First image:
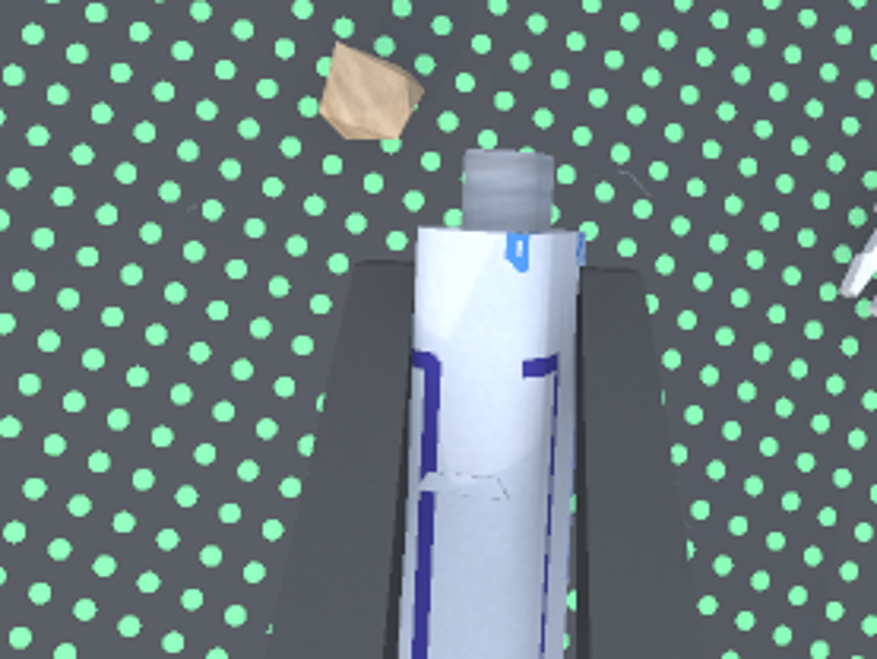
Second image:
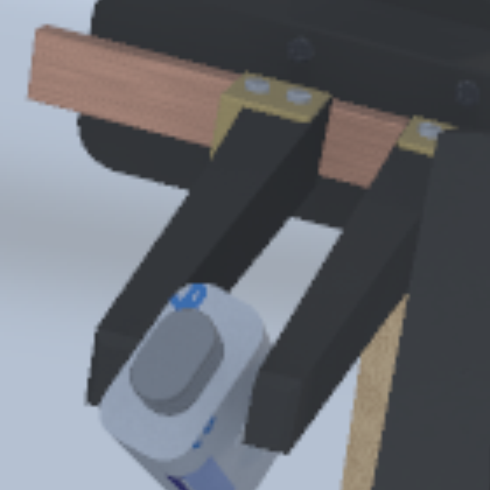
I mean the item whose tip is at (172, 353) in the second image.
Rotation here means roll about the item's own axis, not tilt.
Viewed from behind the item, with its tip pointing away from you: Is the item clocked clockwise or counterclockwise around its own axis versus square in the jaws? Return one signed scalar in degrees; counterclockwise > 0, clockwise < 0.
15

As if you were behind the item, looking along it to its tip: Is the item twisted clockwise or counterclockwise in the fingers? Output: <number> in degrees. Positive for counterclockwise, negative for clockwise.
15

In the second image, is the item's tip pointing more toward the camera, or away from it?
toward
